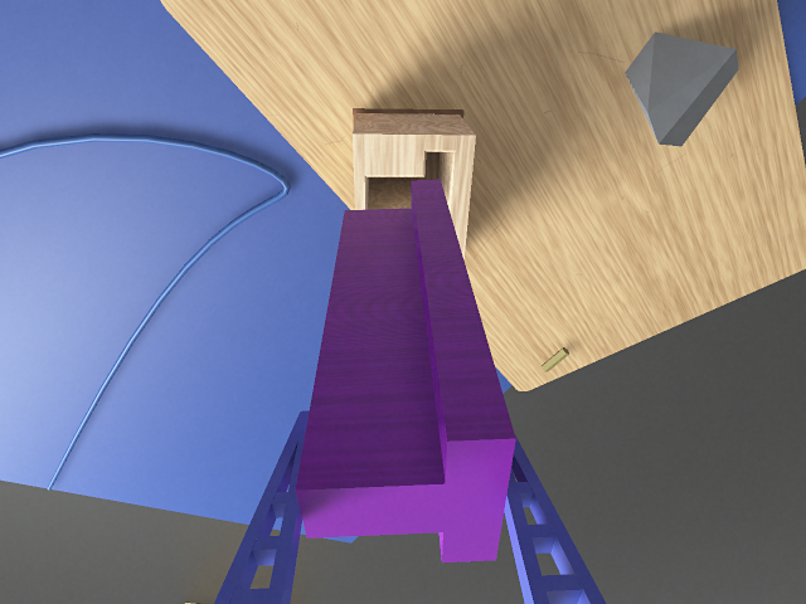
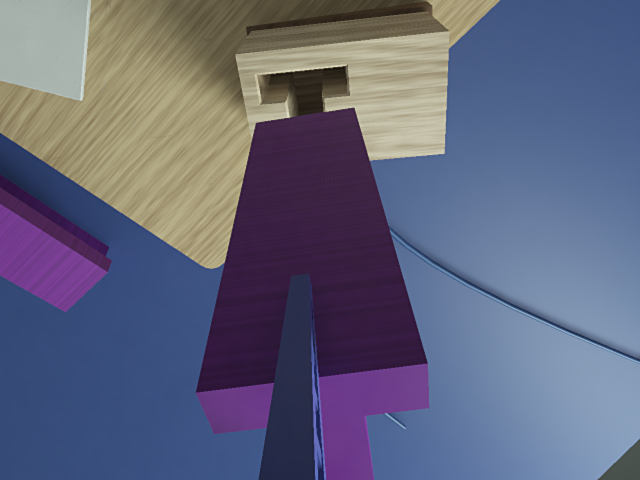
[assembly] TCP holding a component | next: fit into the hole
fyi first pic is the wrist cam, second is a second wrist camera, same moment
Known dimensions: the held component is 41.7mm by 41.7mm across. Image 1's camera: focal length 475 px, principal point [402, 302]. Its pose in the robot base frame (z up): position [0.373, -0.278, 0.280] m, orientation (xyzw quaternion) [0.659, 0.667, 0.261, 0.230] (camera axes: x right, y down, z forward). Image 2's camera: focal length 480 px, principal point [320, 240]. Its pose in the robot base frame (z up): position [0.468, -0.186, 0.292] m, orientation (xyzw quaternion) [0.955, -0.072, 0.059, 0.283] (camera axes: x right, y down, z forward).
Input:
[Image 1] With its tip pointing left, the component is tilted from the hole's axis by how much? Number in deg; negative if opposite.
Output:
-1
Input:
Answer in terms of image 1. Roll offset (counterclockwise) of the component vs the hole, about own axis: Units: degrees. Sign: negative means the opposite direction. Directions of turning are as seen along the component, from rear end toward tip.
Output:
2
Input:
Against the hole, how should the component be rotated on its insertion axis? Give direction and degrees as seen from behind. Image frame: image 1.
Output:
Clockwise 2°
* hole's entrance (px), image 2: [306, 114]
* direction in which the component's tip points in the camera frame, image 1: [-0.03, -0.55, 0.83]
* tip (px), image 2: [312, 160]
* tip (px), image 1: [392, 226]
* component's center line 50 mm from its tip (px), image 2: [315, 219]
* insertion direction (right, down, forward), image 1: [-0.04, -0.52, 0.86]
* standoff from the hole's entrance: 35.7 mm
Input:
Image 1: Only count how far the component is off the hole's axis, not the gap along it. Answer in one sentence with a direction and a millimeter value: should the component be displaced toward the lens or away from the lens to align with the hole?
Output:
It should be displaced 2.0 mm toward the lens.
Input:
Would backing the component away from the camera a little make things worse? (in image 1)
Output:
Yes
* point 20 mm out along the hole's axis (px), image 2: [304, 129]
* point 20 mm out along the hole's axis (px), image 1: [410, 207]
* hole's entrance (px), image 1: [408, 194]
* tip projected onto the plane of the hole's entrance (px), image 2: [314, 131]
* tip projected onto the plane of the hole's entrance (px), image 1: [391, 199]
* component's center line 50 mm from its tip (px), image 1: [395, 284]
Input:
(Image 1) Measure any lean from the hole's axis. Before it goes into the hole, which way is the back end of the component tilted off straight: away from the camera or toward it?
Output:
The back end is tilted 3° away from the camera.
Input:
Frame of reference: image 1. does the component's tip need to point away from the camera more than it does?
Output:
yes
